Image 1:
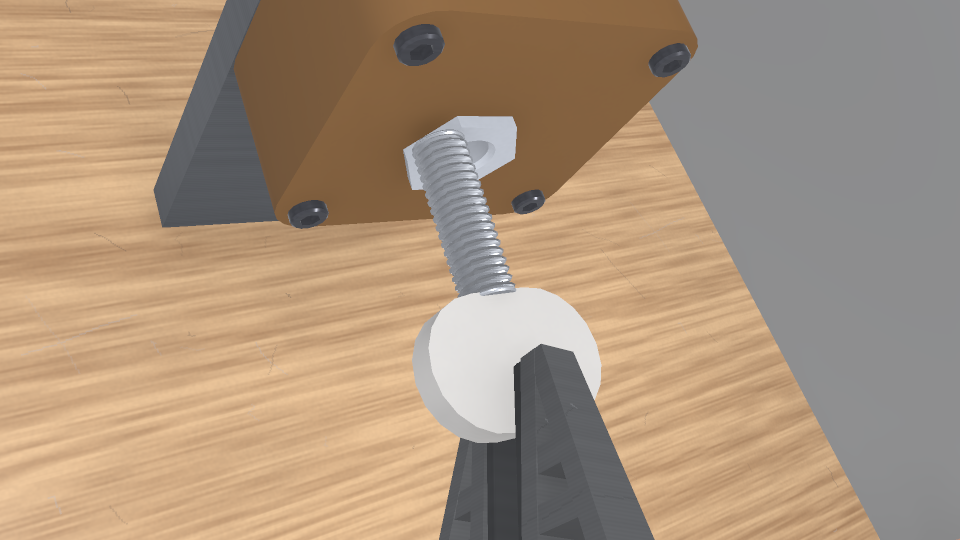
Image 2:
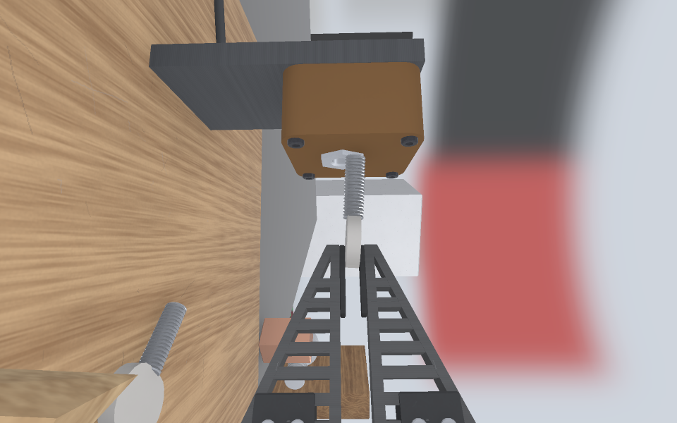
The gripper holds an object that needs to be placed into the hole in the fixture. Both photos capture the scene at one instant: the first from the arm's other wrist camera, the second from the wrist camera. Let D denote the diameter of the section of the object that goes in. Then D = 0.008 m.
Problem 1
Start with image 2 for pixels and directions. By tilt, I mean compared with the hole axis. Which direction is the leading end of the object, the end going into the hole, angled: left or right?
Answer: right
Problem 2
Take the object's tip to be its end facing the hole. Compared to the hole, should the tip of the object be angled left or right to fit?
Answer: Left.
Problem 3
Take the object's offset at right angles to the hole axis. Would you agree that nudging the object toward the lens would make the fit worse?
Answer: Yes
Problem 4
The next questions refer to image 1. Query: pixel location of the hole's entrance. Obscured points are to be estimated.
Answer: x=463, y=159
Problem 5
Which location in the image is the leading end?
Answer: x=437, y=143
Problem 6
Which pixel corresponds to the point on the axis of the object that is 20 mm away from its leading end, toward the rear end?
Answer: x=480, y=272
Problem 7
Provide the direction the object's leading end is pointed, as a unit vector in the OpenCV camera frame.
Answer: [-0.30, -0.91, 0.29]
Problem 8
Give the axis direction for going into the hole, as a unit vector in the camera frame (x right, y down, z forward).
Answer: [-0.32, -0.89, 0.34]
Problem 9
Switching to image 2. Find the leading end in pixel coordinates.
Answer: x=355, y=157
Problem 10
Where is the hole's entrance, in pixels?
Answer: x=342, y=162
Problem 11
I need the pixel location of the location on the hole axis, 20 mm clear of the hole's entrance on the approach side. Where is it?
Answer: x=343, y=210
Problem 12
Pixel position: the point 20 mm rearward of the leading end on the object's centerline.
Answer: x=353, y=207
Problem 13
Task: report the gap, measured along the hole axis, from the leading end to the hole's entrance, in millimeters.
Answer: 0.3 mm
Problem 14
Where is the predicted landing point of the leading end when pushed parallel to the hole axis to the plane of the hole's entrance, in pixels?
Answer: x=355, y=156
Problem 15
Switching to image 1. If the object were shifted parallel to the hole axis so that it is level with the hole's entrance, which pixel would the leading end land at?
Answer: x=437, y=140
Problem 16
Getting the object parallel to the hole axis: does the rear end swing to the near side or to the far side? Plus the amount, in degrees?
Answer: near side, 3°
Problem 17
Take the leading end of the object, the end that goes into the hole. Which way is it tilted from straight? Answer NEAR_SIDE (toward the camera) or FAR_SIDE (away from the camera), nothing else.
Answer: NEAR_SIDE
